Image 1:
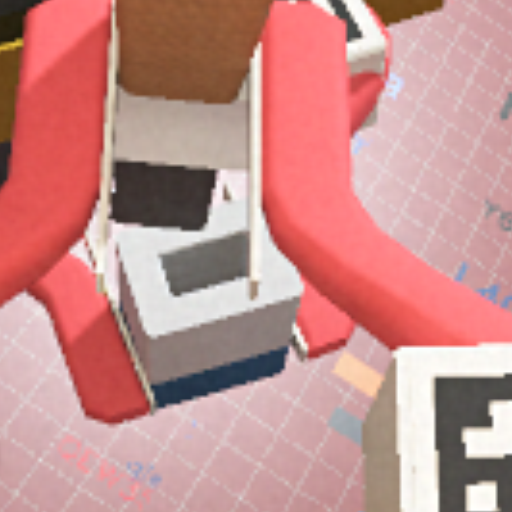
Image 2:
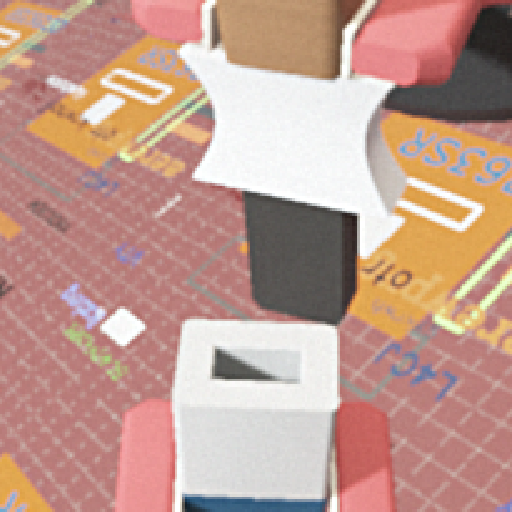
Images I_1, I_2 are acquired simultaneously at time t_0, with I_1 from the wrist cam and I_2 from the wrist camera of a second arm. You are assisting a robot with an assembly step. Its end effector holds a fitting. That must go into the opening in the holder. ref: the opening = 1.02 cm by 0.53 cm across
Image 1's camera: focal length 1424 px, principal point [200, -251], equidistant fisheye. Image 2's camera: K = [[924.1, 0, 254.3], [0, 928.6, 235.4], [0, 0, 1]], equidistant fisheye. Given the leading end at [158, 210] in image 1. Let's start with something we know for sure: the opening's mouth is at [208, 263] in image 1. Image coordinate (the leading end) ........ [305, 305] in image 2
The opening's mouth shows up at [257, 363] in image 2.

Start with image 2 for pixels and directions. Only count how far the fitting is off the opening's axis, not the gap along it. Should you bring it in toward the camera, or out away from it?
Out away from it
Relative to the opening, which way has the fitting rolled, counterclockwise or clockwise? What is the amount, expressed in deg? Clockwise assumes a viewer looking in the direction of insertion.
clockwise, 21°
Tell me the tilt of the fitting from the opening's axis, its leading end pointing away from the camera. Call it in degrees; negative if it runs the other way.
0
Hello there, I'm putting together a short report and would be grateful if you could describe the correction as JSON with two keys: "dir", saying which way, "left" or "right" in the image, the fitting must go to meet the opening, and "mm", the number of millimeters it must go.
{"dir": "left", "mm": 5.0}
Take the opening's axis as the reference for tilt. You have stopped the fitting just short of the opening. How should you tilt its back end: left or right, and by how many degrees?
Right, 4°
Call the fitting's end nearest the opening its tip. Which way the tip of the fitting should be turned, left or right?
It should be turned to the left.
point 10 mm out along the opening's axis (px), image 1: [211, 227]
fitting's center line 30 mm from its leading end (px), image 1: [182, 57]
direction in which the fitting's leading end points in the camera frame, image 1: [-0.09, 0.70, 0.70]
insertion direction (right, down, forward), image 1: [-0.03, 0.69, 0.72]
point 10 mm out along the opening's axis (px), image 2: [258, 298]
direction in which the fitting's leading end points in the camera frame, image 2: [0.06, 0.78, 0.63]
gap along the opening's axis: 11.9 mm
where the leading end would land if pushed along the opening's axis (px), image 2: [301, 382]
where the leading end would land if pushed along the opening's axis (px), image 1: [158, 254]
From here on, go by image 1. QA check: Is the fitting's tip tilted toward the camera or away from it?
The tip is tilted 2° toward the camera.
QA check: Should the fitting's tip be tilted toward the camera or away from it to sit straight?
The tip should be tilted 2° away from the camera.
